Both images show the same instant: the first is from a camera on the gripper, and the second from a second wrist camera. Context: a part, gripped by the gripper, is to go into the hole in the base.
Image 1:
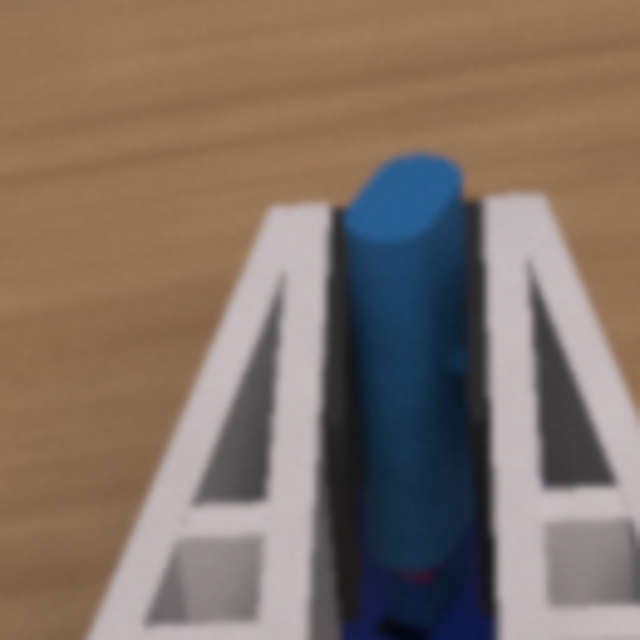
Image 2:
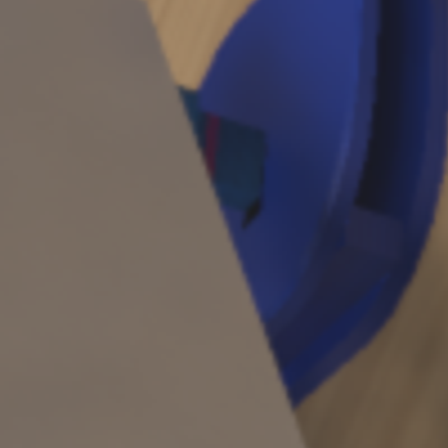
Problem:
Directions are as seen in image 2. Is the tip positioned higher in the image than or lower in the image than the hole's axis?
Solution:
higher
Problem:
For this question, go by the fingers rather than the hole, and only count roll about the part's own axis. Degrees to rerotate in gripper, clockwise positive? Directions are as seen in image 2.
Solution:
-25°
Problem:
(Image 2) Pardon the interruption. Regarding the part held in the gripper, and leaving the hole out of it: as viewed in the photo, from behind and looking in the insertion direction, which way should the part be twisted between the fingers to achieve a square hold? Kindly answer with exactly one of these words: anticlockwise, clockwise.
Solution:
anticlockwise
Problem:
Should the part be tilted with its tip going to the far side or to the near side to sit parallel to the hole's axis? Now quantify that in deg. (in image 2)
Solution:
0 degrees
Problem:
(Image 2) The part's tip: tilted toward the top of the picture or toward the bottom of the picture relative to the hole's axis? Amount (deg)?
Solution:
0 degrees
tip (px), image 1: (428, 598)
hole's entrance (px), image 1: (417, 609)
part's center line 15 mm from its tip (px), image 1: (416, 400)
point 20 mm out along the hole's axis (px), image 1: (398, 341)
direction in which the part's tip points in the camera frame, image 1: [0.05, 0.92, 0.38]
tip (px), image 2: (255, 171)
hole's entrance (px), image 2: (254, 186)
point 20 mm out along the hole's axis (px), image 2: (2, 106)
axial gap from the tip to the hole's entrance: 0 mm
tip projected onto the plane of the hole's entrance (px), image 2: (257, 172)
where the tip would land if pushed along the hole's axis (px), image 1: (428, 599)
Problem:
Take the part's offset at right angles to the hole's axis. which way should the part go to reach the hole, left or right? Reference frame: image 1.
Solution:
left
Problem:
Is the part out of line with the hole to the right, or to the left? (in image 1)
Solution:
right
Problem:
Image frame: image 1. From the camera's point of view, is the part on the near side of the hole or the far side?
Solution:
The far side.
